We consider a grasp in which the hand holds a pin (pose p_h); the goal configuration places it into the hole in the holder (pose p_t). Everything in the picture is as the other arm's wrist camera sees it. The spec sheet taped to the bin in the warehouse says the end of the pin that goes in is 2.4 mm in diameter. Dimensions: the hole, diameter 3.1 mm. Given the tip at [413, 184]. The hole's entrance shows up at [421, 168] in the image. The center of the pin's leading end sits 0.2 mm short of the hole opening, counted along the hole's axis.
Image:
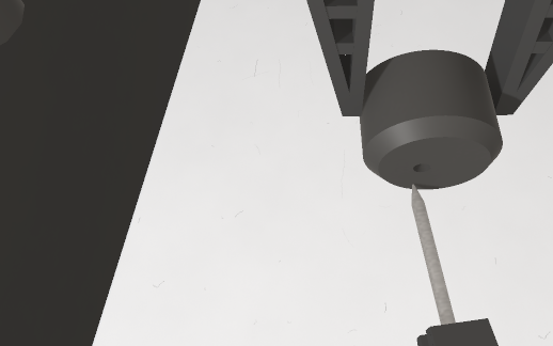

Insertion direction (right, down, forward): [-0.01, -0.79, 0.61]
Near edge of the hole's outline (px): [421, 163]
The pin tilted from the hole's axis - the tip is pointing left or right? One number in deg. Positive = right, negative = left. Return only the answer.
-6
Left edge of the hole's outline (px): [412, 169]
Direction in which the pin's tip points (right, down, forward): [-0.13, -0.83, 0.54]
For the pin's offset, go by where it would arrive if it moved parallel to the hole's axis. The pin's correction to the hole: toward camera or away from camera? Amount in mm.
Toward camera, 5.8 mm.
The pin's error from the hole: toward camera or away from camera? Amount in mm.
Away from camera, 5.8 mm.
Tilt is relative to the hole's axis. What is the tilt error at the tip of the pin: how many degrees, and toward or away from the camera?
6° toward the camera
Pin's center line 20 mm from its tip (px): [442, 299]
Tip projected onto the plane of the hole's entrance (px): [413, 183]
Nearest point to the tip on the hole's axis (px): [422, 168]
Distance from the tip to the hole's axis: 0.61 cm
